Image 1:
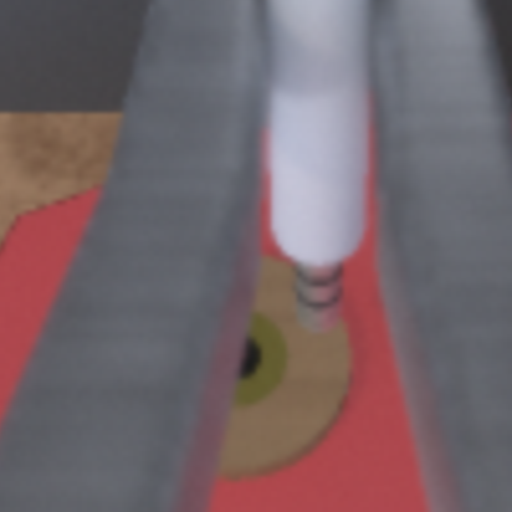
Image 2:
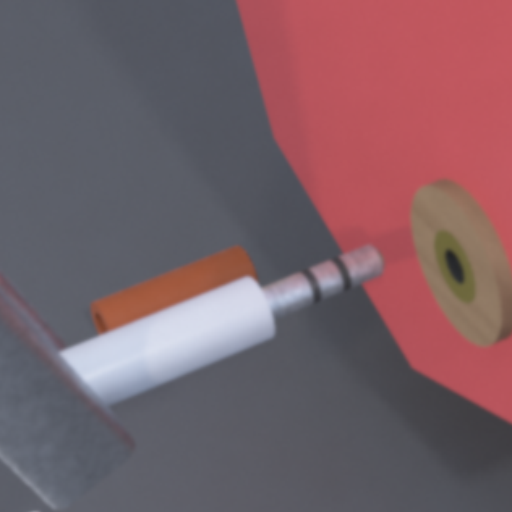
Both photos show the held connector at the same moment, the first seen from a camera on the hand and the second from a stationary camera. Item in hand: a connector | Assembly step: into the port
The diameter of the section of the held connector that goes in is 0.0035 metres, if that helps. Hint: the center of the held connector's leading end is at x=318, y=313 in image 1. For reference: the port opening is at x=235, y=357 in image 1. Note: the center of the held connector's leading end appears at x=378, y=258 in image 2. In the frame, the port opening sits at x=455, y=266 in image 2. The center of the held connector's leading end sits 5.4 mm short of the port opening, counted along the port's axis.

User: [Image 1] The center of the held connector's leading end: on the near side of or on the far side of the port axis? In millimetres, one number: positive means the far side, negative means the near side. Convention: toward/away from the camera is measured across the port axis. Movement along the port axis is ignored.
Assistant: 0.7

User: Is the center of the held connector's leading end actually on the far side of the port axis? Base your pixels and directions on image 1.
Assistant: yes

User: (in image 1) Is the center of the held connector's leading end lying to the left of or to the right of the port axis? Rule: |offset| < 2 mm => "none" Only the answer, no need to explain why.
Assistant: right

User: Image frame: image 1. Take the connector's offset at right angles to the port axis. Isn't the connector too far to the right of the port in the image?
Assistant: Yes

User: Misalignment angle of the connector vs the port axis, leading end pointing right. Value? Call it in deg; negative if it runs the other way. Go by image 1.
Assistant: 0
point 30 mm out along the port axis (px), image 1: x=224, y=156
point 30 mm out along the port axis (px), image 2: x=191, y=376
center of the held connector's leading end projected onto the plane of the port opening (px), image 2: x=423, y=240
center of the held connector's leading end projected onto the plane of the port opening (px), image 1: x=318, y=346
